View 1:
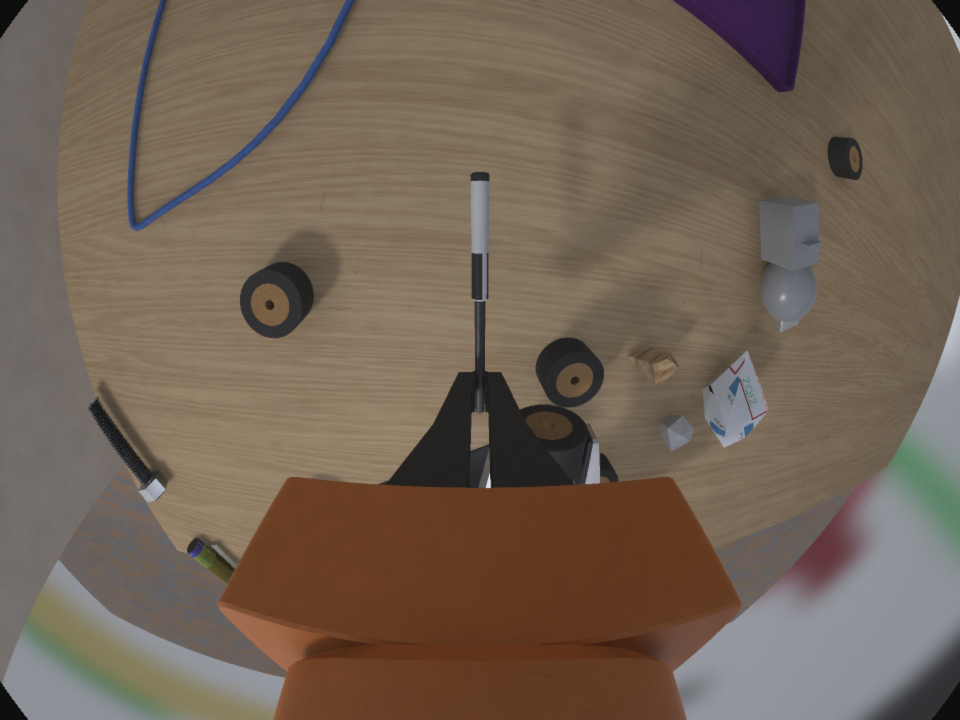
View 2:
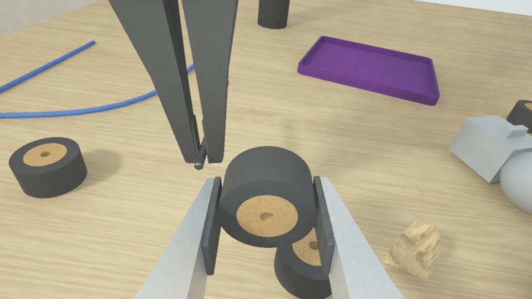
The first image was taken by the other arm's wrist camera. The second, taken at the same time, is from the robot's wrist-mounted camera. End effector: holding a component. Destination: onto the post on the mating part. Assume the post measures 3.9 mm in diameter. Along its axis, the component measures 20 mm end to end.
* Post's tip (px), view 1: (479, 411)
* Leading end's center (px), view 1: (548, 424)
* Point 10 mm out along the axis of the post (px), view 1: (479, 431)
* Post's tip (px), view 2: (198, 167)
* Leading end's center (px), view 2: (268, 179)
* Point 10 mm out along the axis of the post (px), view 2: (193, 183)
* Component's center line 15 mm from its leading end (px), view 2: (267, 207)
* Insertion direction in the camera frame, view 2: [0.01, -0.57, 0.82]
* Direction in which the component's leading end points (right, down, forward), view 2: [0.02, -0.59, 0.81]
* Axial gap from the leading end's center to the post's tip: 7.5 mm
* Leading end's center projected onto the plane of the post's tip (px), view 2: (268, 168)
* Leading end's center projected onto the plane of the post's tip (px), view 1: (550, 410)
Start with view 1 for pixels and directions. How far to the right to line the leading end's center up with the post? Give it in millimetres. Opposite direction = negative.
-29.3
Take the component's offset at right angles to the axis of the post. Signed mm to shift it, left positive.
29.3 mm
